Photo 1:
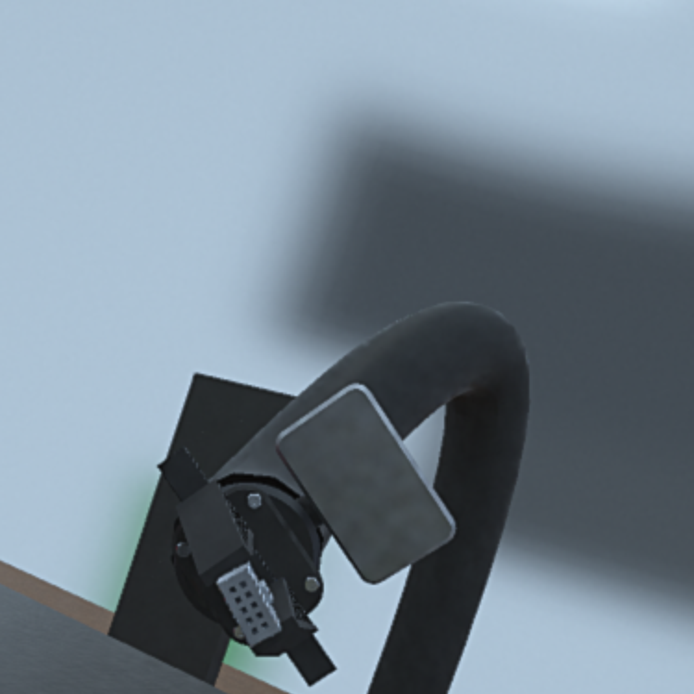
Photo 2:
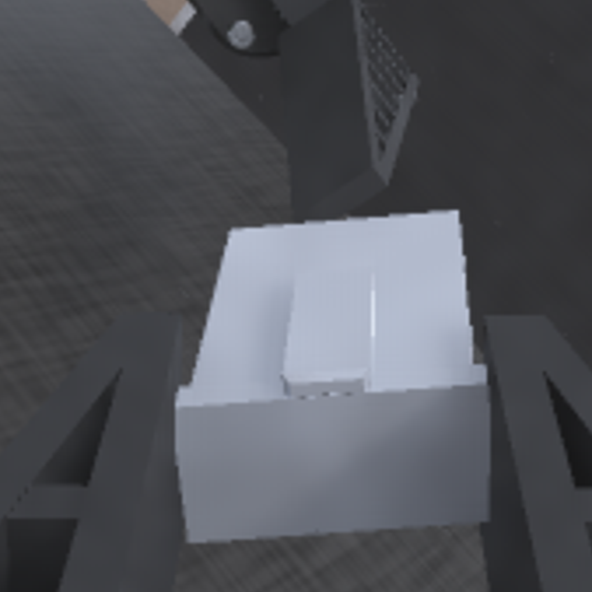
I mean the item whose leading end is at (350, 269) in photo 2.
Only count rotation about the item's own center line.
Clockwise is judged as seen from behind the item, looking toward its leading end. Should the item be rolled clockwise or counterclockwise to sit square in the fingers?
clockwise

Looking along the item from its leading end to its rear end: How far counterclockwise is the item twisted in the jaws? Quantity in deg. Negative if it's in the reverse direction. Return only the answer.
-6.5

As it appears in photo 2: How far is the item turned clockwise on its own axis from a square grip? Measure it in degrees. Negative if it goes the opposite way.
-6.5

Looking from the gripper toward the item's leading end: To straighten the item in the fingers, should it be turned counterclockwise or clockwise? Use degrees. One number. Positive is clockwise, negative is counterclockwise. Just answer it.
+6.5
